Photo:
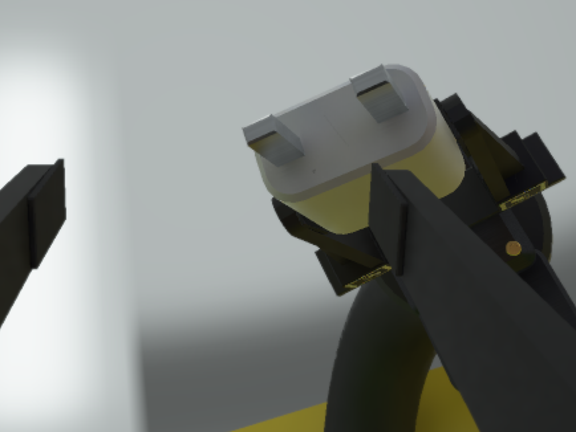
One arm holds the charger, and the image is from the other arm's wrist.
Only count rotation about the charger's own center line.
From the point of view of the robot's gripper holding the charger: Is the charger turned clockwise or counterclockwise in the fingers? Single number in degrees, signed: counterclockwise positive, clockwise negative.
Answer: 7

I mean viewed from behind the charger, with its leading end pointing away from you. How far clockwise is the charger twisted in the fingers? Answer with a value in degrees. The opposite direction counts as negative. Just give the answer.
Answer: -7

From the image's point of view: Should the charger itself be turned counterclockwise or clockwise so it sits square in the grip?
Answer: Counterclockwise
